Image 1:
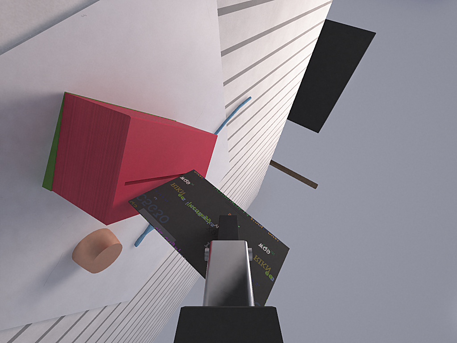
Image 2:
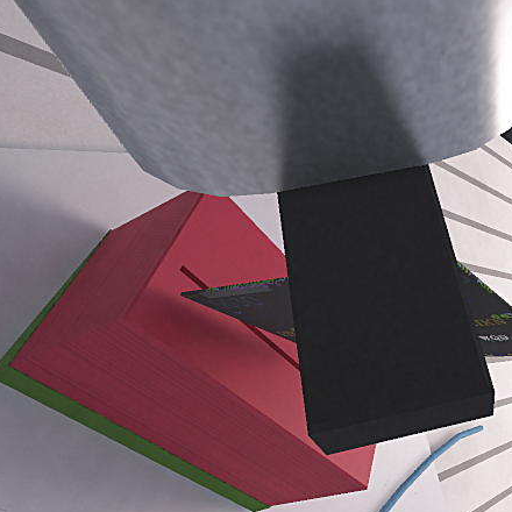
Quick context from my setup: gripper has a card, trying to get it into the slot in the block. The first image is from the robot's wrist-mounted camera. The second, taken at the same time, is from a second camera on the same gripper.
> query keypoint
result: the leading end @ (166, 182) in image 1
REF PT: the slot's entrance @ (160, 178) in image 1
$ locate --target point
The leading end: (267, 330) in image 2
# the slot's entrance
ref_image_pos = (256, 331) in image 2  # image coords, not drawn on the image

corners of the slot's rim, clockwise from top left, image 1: (125, 181), (184, 173), (184, 175), (124, 185)
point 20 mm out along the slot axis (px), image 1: (185, 189)
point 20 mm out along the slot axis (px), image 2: (306, 314)
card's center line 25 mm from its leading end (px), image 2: (324, 326)
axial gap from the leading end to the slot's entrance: 5.0 mm
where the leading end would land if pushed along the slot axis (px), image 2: (255, 334)
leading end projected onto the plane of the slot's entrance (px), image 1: (160, 180)
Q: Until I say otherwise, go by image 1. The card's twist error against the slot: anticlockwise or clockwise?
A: The twist error is anticlockwise.
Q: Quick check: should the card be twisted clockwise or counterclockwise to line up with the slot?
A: clockwise
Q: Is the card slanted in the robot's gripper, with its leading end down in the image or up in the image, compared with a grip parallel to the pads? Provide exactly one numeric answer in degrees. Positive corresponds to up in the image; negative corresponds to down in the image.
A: 26
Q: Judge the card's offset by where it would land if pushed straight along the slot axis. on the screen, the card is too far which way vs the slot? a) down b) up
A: a
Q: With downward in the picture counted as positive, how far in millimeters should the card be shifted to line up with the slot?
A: -1.1 mm
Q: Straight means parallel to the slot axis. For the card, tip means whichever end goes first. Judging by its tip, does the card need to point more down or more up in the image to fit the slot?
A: down
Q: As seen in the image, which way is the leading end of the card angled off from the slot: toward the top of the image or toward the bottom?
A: top
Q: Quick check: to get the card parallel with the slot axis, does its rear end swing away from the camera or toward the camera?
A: toward
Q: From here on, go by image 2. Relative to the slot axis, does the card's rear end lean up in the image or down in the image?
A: down
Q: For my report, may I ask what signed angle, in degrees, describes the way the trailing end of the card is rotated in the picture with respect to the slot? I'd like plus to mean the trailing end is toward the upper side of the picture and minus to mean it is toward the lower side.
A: -9°
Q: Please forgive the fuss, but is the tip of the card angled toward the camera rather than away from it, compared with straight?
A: No
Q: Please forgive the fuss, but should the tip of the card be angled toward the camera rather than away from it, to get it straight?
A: Yes
